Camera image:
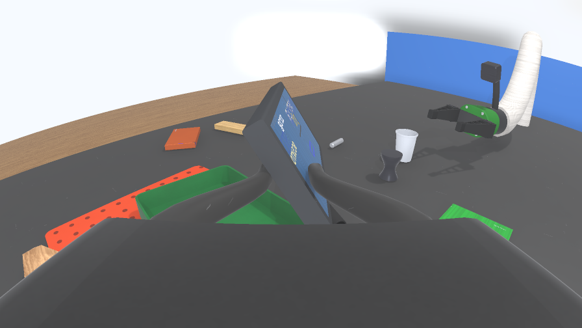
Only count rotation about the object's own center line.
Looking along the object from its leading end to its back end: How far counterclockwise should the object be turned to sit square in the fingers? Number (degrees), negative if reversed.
31

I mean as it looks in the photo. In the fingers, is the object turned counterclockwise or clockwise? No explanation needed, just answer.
Counterclockwise

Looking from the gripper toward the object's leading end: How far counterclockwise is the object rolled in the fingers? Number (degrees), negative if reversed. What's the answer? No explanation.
31

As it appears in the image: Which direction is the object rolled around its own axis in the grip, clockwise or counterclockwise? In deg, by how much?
Counterclockwise, 31°
